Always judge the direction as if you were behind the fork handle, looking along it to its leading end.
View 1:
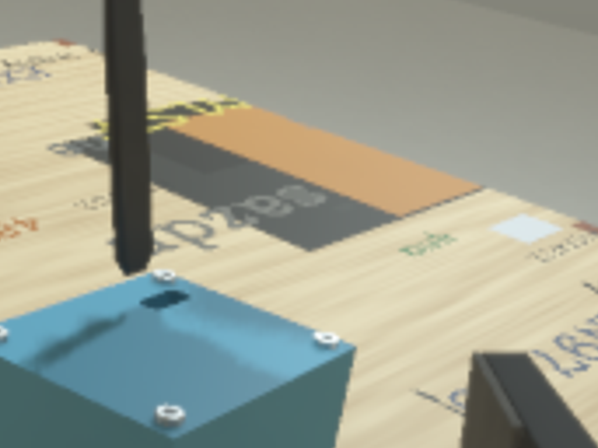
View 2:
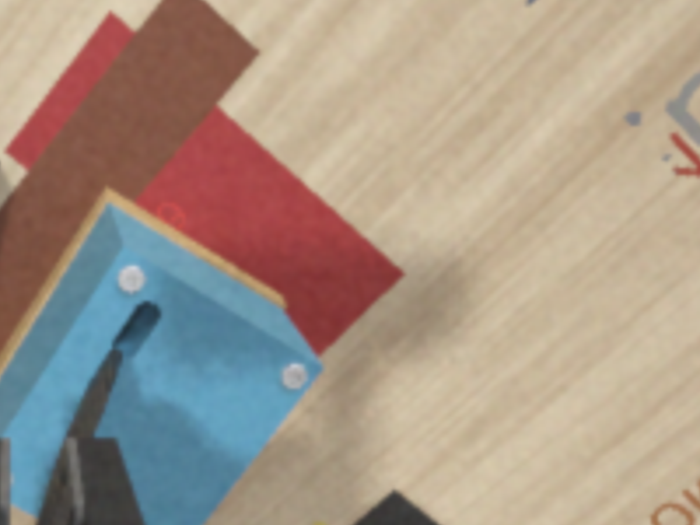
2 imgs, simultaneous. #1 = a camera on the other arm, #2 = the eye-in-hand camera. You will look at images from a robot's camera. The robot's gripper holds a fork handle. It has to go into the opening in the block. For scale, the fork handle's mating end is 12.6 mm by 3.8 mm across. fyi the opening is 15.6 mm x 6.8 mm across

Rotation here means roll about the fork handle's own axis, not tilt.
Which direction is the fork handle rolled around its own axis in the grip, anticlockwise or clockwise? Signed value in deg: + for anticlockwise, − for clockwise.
-30
